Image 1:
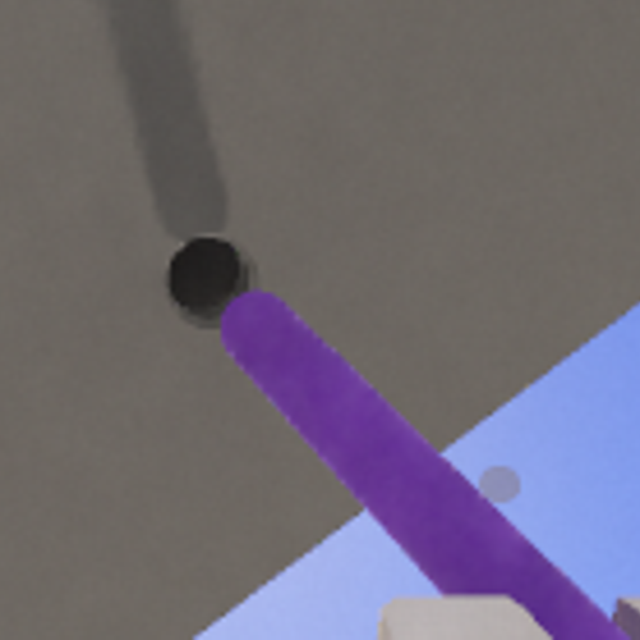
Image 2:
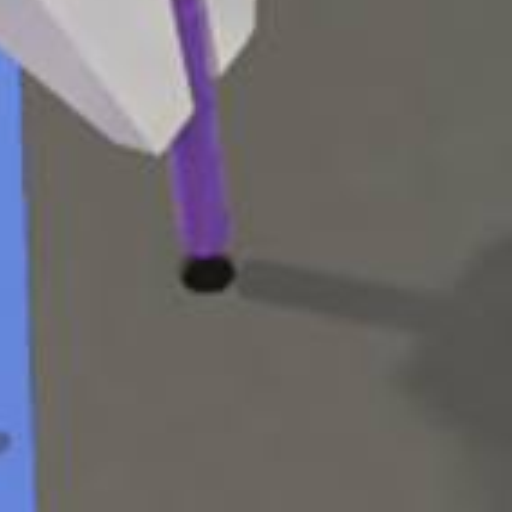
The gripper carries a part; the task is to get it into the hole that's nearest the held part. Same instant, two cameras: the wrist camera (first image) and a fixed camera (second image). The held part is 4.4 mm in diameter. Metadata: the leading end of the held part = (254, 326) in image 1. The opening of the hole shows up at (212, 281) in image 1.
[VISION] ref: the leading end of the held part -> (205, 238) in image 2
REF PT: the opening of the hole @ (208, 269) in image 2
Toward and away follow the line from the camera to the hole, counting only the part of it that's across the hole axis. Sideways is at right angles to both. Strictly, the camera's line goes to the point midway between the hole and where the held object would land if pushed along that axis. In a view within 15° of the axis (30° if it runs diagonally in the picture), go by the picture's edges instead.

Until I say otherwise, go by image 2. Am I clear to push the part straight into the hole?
Yes. It's lined up and straight, so slide it straight in.
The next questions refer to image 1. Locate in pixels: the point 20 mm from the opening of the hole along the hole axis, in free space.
(437, 517)
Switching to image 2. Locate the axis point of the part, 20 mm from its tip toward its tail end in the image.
(187, 104)
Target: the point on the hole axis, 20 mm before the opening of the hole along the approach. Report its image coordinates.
(190, 139)
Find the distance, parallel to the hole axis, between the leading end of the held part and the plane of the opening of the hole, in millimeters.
4.9 mm
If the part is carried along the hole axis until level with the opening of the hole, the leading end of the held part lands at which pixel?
(209, 269)
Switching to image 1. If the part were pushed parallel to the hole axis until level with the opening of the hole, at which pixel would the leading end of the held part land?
(210, 280)
